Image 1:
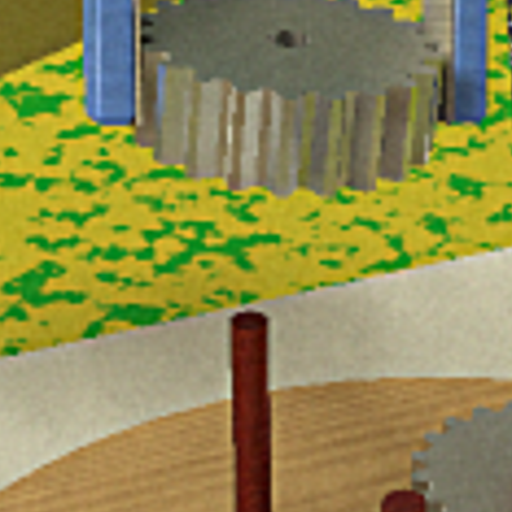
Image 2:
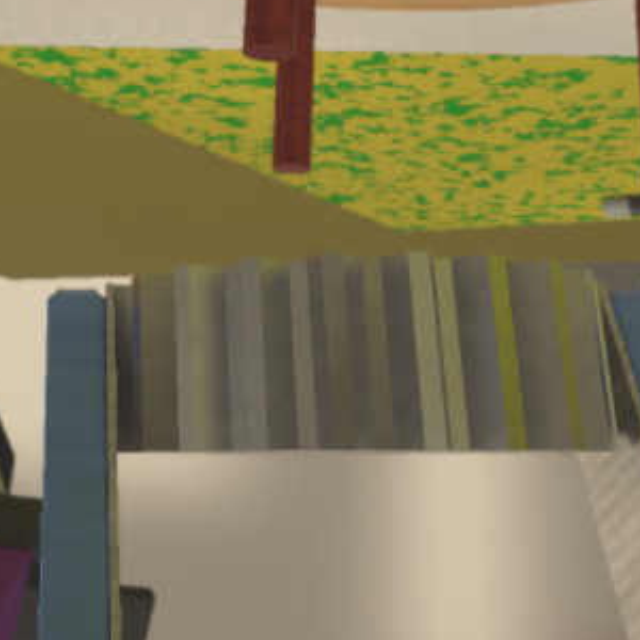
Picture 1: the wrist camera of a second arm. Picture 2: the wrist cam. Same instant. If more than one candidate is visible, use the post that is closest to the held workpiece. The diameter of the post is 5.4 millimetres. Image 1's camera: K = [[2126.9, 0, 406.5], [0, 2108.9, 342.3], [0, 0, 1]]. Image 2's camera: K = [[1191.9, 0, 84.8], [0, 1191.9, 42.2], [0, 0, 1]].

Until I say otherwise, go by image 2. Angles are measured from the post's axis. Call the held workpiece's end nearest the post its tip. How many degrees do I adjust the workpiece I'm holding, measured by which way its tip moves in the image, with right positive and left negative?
5°

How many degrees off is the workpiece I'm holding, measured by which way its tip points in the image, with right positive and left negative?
-5°

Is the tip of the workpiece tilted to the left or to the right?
The tip is tilted to the left.

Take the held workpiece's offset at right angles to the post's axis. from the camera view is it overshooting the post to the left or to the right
to the right

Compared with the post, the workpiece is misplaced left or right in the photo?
Right

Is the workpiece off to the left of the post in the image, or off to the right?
It's off to the right.

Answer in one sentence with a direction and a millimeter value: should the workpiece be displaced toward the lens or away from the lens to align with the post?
It should be displaced 6.8 mm away from the lens.
